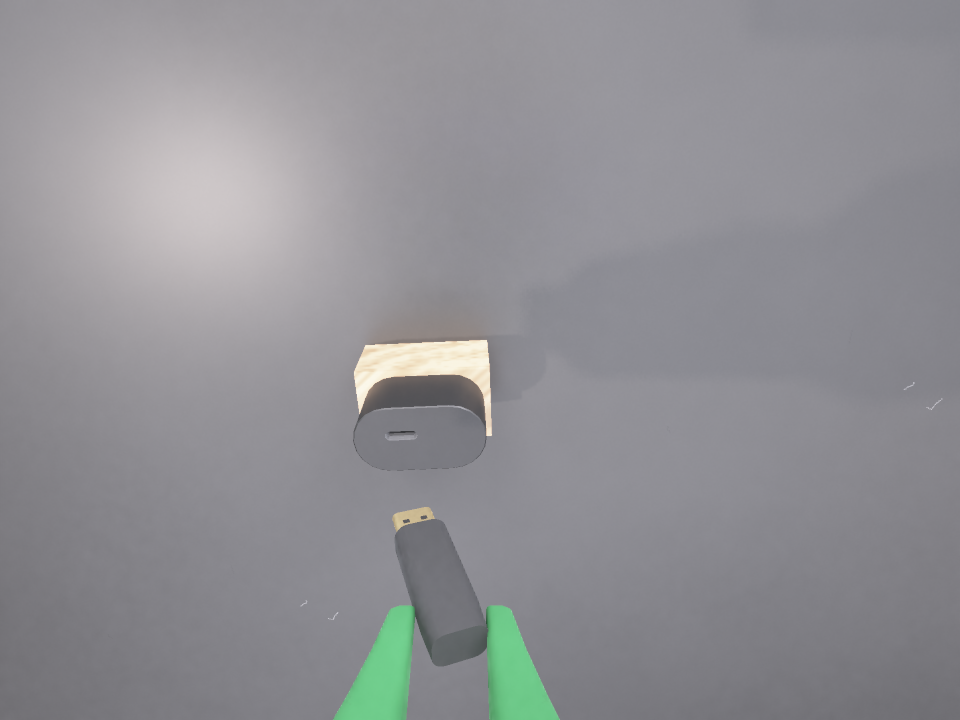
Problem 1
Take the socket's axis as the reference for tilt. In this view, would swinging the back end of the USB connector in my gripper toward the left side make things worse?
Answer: No
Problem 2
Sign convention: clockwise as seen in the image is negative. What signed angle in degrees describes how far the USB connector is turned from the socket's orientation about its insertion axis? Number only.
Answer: -3
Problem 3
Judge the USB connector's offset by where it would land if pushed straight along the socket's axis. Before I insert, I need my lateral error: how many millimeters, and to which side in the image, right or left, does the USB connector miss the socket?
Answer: 5.4 mm, right
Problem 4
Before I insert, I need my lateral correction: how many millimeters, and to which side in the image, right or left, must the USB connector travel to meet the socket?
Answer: 5.4 mm, left
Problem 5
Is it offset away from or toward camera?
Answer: Toward
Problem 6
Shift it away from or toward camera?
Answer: Away
